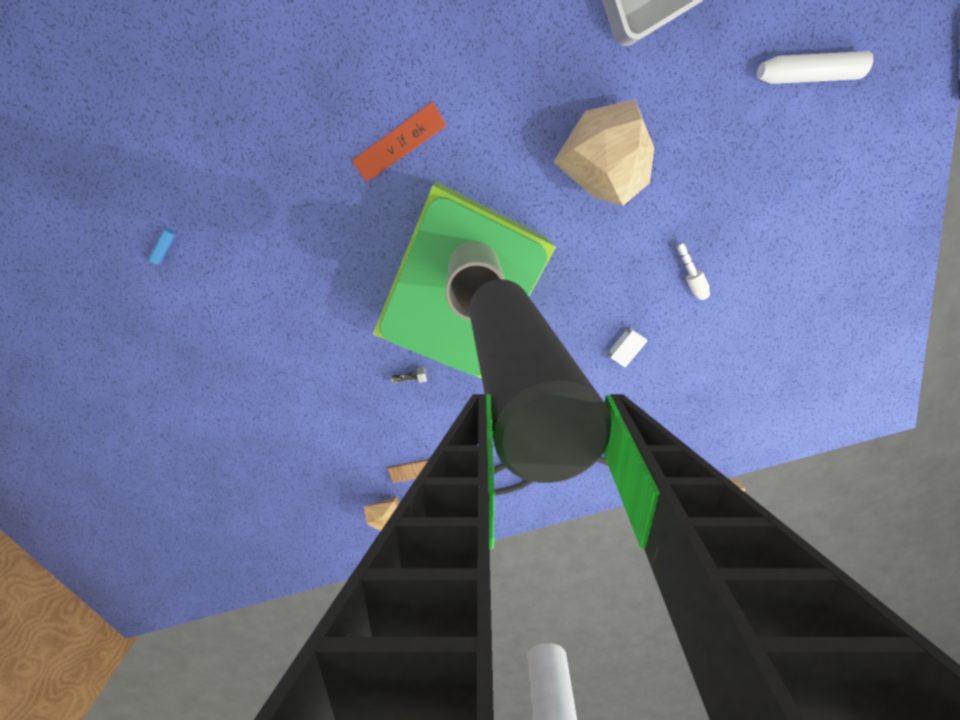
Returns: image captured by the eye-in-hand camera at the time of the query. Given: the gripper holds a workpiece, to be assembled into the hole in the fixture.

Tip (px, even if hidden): [499, 308]
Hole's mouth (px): [476, 292]
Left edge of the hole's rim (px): [449, 297]
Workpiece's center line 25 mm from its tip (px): [506, 325]
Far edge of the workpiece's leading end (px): [503, 333]
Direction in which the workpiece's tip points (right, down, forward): [-0.08, -0.39, 0.92]
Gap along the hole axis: 38 mm
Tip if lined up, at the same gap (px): [478, 316]
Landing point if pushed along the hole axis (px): [494, 285]
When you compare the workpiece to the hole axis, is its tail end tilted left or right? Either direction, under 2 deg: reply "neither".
Right
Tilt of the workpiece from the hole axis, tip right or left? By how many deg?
3 deg left
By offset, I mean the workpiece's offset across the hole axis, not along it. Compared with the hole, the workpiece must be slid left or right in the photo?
Left
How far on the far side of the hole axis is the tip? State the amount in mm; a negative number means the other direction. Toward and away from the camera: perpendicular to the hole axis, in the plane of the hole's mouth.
-2
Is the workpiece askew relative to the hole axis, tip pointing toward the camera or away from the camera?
Away
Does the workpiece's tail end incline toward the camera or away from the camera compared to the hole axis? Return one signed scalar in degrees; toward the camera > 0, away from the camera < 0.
3
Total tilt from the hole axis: 4 deg
